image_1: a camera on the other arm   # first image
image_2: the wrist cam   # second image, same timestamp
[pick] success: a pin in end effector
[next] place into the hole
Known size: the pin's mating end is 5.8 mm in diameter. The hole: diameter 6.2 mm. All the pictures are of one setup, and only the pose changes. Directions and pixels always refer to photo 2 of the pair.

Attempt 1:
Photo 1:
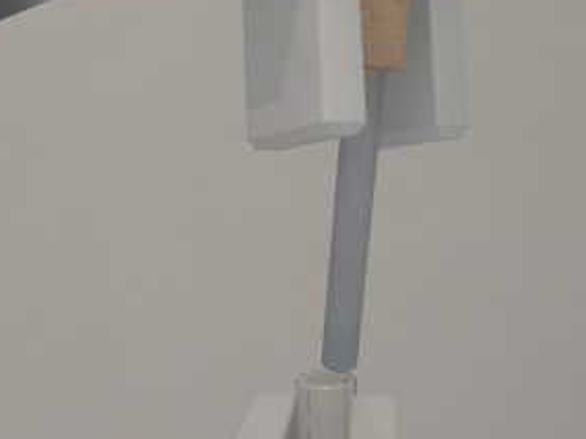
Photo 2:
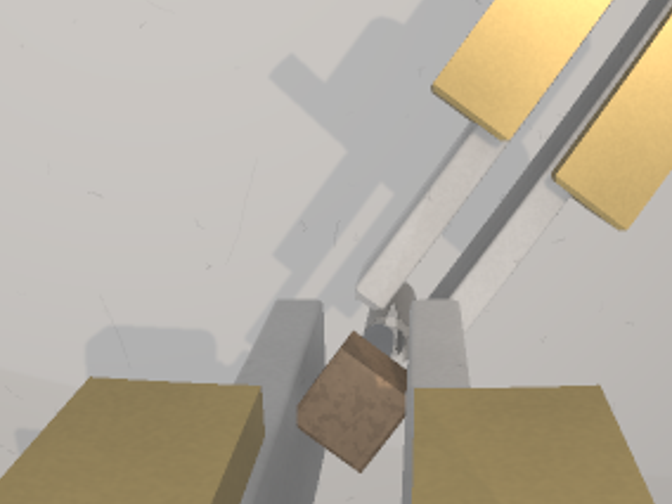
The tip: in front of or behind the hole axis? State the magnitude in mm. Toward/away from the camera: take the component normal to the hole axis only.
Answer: in front, 1 mm
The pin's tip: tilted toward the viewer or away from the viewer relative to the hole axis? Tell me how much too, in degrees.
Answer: away, 9.5 deg
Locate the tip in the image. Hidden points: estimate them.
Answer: [378, 338]

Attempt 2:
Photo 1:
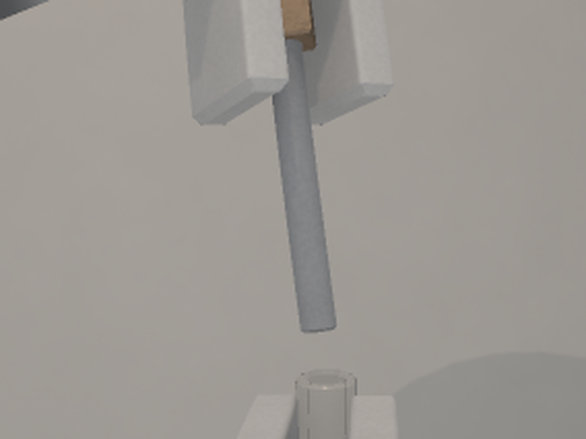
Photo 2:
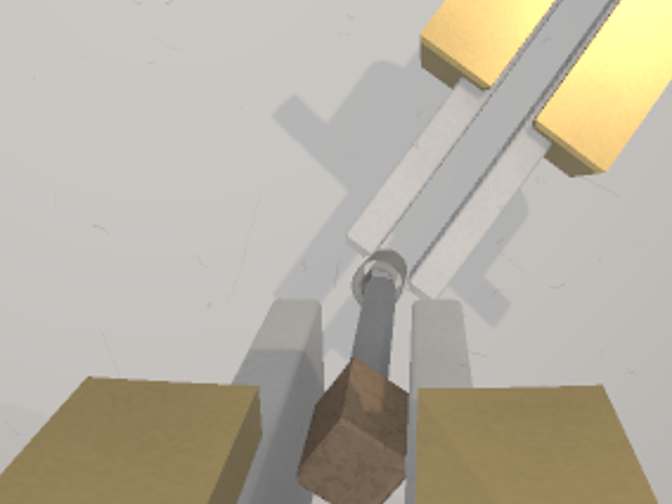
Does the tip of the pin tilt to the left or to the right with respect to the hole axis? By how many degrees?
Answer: left, 0.4 deg
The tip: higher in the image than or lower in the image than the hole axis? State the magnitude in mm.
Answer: 0 mm
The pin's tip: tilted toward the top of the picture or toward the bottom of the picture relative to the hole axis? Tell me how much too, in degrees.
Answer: up, 11.9 deg
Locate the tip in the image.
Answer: [380, 290]

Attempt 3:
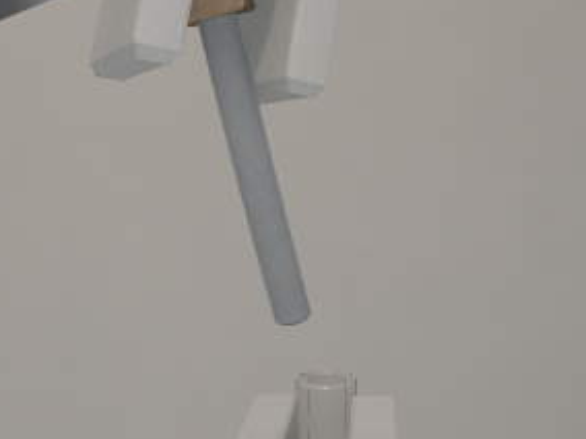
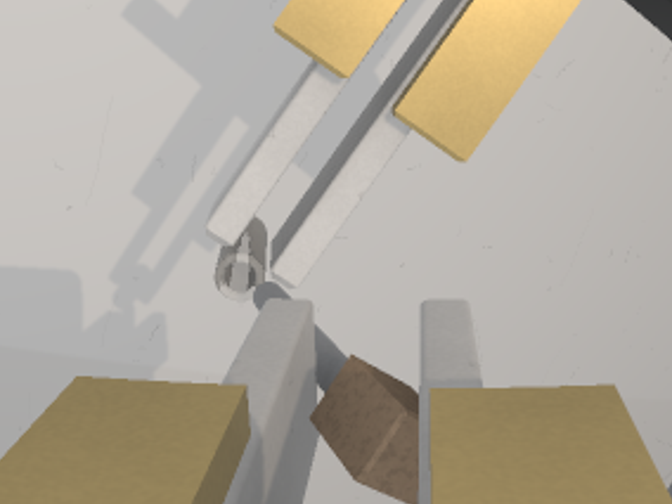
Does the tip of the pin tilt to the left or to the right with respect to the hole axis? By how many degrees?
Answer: left, 15.1 deg
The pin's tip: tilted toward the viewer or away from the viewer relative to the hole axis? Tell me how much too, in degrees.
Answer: away, 2.3 deg
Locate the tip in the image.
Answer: [267, 296]
